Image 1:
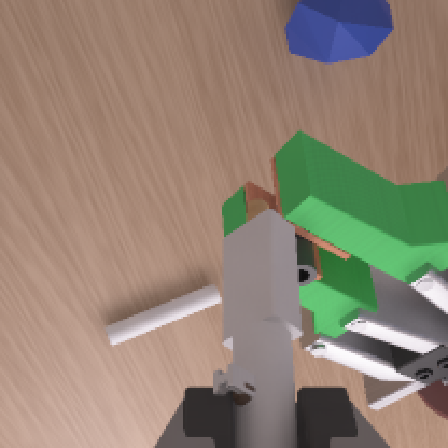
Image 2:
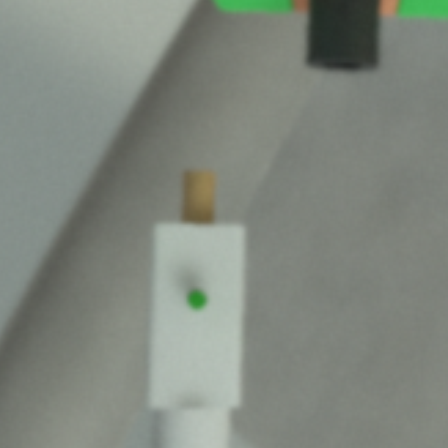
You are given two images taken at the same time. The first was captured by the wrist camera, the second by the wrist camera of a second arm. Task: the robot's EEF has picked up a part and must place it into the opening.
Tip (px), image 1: (257,206)
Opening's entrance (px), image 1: (299,276)
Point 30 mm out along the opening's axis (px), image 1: (312,391)
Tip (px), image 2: (199,171)
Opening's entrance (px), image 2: (341,66)
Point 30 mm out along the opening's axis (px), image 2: (330,359)
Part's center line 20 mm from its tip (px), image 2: (193,335)
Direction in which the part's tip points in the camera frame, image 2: [0.02, -0.99, 0.14]
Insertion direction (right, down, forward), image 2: [0.04, -0.99, 0.16]
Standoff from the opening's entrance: 9.5 mm
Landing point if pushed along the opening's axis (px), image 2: (203,95)
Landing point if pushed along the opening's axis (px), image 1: (254,168)
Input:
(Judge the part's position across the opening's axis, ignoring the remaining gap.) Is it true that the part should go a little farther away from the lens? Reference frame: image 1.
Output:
Yes
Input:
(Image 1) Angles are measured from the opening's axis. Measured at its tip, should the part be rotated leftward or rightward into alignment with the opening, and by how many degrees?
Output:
Leftward, 2°
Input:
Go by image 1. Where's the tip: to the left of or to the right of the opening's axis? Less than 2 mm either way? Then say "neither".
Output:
Left
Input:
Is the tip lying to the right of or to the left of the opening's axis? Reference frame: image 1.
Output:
Left
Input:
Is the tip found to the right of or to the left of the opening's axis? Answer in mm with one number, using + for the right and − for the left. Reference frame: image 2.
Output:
-15.4
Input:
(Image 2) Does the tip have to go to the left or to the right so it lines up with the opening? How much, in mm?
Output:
15.4 mm right
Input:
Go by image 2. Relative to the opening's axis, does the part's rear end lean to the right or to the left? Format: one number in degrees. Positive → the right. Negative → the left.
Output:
1
